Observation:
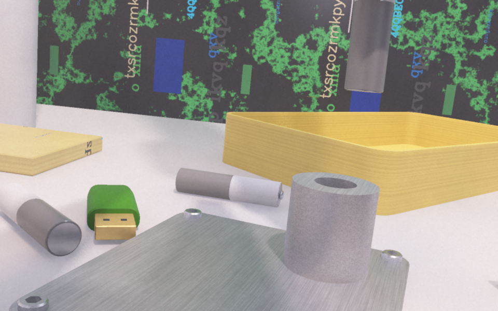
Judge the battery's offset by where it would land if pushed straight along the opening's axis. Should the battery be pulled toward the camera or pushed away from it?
pulled

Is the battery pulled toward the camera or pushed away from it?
pushed

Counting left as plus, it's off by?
-4.2 mm

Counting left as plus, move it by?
4.2 mm

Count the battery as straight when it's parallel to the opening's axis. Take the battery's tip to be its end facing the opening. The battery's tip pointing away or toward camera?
toward

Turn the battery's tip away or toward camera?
away
